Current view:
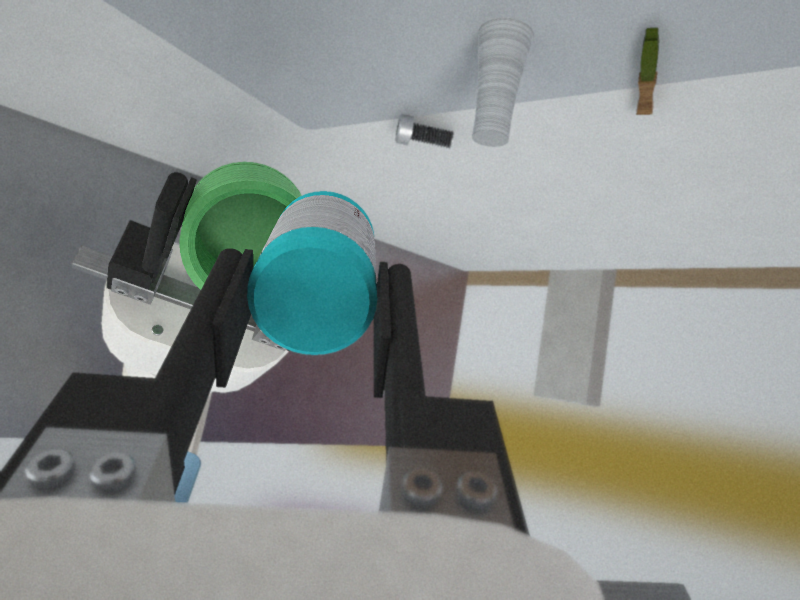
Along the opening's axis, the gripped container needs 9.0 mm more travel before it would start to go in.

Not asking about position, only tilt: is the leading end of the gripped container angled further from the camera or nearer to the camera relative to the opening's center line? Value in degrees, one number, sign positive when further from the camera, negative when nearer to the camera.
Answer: 4
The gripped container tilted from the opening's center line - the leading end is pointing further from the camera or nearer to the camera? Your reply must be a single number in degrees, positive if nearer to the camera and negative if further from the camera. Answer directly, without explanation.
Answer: -4
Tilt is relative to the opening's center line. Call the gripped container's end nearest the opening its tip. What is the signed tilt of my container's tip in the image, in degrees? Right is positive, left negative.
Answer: 12°
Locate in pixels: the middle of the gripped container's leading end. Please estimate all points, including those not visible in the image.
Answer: (325, 238)
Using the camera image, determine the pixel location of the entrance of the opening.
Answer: (251, 247)
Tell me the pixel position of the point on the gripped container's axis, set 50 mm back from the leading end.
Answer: (312, 299)
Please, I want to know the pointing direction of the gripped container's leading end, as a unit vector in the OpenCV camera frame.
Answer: [-0.06, -0.42, 0.91]
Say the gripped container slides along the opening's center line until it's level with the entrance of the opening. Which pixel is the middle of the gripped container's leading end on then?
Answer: (321, 229)
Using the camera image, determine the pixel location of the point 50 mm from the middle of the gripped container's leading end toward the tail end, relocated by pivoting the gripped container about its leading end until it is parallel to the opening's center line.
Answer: (355, 300)
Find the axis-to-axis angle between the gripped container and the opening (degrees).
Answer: 12 deg
